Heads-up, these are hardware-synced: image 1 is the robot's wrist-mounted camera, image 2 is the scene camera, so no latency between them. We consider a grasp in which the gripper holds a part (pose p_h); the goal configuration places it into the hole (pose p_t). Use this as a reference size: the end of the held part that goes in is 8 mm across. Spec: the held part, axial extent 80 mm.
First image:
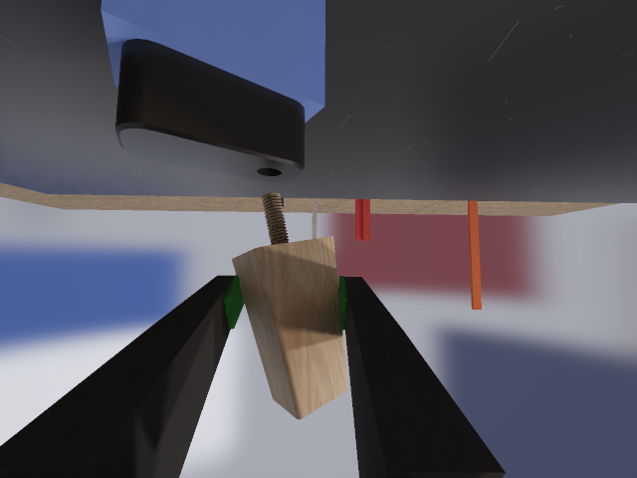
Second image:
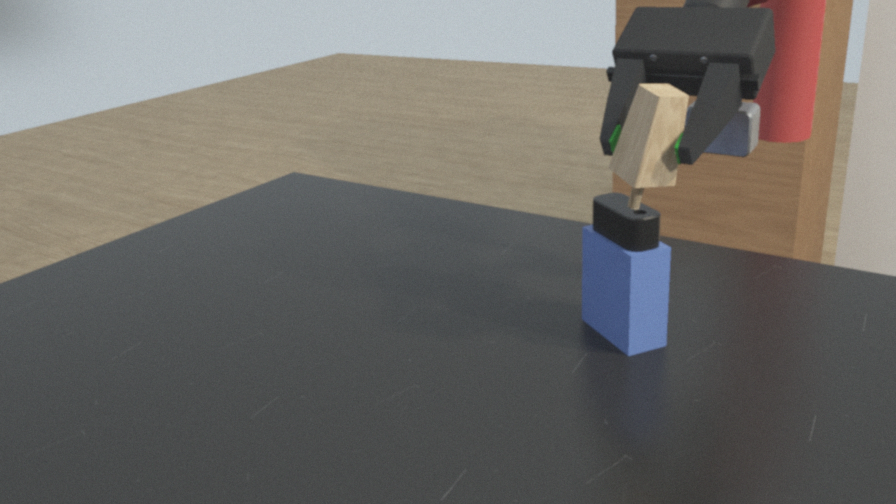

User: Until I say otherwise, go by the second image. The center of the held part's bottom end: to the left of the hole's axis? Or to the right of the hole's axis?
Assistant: Left
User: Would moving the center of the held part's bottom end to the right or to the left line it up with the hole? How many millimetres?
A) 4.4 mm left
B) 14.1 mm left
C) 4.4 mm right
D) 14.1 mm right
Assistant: C
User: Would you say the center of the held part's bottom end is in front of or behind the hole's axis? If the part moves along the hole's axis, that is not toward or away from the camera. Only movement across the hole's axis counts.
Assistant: In front
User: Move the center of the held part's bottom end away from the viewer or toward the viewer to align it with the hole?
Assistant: Away
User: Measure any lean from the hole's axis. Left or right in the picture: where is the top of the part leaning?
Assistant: Right
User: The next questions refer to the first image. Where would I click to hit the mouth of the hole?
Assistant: (269,172)
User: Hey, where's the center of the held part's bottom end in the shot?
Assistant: (270,195)
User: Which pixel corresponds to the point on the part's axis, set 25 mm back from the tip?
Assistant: (282,254)
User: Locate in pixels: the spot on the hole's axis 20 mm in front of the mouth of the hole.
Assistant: (268,224)
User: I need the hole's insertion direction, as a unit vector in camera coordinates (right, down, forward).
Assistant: [0.01, -1.00, 0.08]
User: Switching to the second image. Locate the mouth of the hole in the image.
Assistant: (639,212)
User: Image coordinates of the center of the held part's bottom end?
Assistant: (633,207)
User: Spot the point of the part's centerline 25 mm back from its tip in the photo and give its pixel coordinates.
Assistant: (642,172)
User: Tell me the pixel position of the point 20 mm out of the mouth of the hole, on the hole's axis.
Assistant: (640,183)
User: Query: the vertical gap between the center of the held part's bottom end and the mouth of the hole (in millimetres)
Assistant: 6.5
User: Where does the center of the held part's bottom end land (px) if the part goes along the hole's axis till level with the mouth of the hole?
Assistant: (632,216)
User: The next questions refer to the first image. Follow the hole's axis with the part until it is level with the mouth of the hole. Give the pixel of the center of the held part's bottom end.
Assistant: (270,179)
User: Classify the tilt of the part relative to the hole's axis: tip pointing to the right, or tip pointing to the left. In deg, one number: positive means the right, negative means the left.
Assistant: -12
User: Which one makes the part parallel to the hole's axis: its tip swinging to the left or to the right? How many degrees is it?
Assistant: 12° right
